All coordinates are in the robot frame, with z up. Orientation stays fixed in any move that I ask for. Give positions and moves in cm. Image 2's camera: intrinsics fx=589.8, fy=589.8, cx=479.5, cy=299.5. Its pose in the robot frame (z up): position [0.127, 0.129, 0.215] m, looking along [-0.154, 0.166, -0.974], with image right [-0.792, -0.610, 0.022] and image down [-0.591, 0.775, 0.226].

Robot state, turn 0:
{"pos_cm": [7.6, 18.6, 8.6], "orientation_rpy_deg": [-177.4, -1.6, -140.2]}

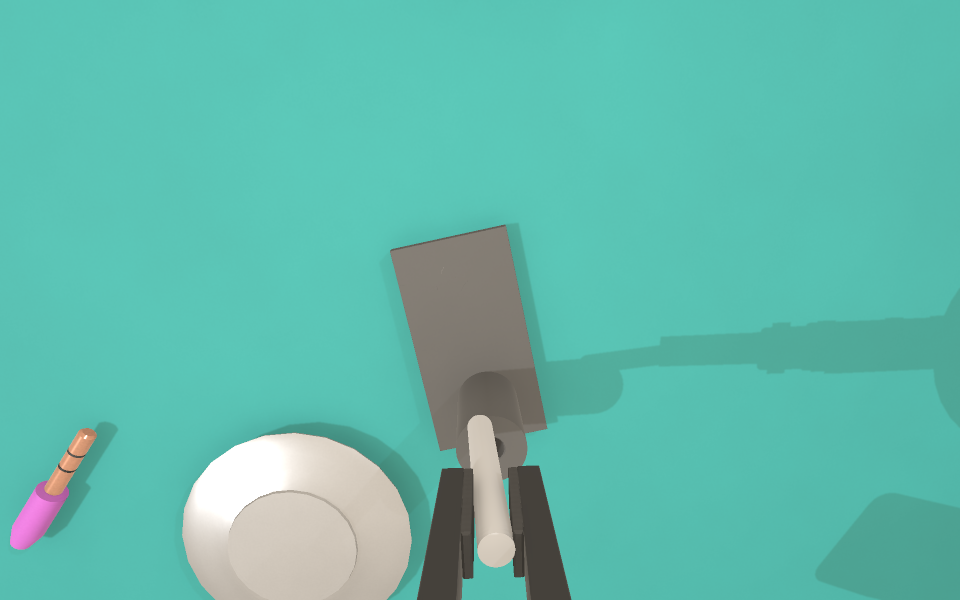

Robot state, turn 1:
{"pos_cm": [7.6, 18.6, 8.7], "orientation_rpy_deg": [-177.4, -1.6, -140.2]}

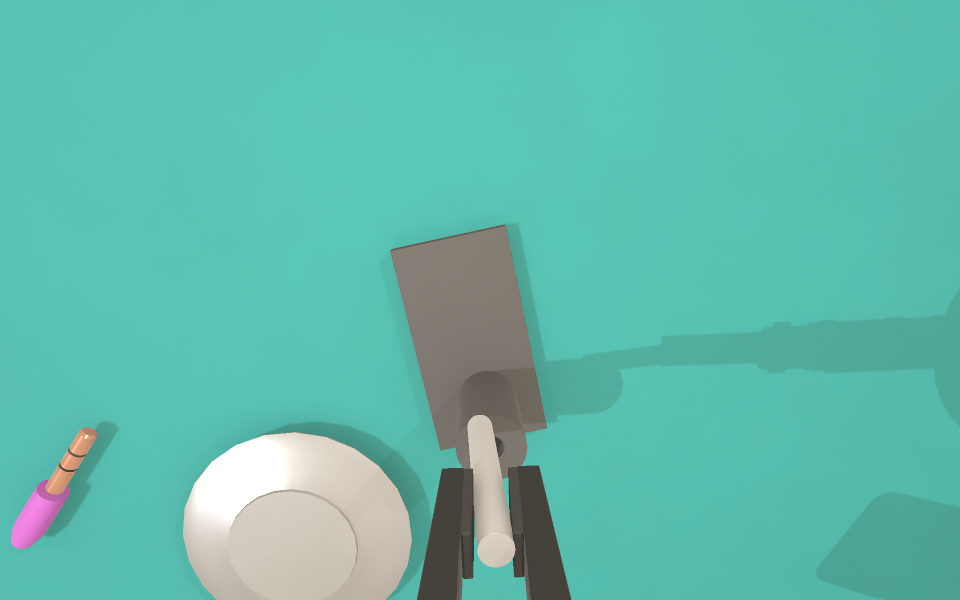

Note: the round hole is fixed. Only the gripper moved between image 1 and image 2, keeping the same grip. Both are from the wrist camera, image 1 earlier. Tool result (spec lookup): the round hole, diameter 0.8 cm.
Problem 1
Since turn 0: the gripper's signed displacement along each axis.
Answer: [0.0, 0.0, 0.1]
